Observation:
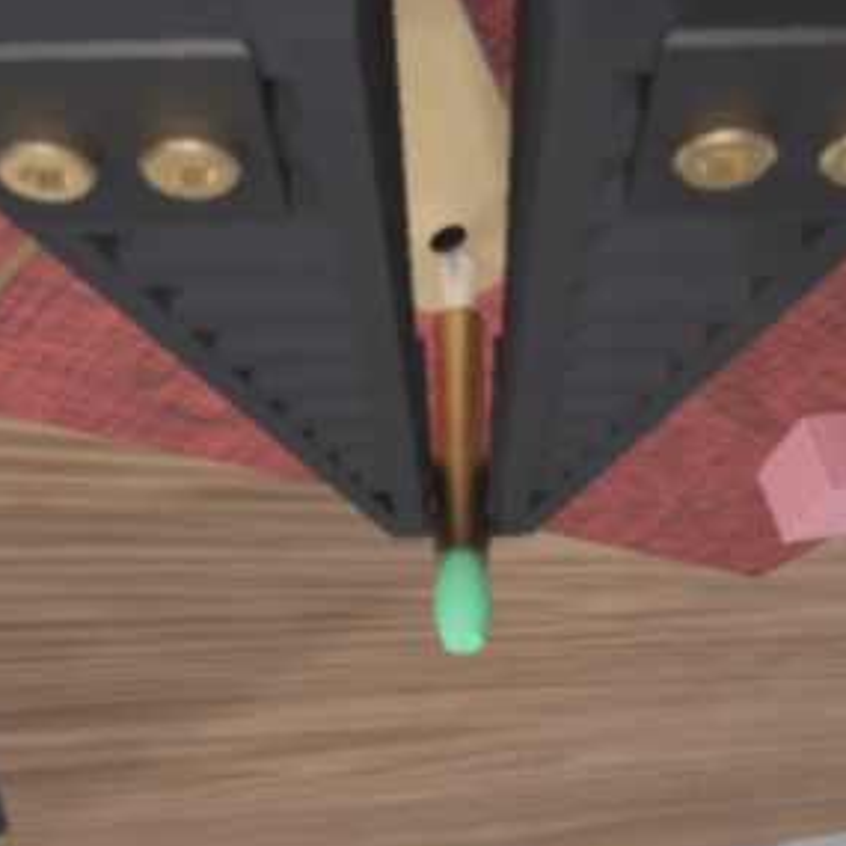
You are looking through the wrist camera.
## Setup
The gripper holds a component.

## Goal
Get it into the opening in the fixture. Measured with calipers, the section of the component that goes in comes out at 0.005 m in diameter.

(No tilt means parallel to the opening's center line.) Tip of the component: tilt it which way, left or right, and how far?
15.2° to the left

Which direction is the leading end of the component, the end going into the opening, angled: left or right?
right

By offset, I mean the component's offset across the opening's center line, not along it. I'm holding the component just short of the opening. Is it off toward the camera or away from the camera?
It's off away from the camera.

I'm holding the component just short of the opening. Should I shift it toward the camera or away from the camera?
I should shift it toward the camera.
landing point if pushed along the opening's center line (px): (456, 254)
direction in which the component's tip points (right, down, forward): [0.00, -0.83, 0.56]
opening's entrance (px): (448, 239)

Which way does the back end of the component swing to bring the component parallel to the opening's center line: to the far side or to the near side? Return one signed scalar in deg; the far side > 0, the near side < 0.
15.3

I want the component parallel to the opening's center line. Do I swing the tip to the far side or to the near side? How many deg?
15.3° to the near side
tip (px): (458, 257)
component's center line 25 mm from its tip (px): (459, 373)
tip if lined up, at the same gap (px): (449, 242)
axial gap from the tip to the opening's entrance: 1 mm
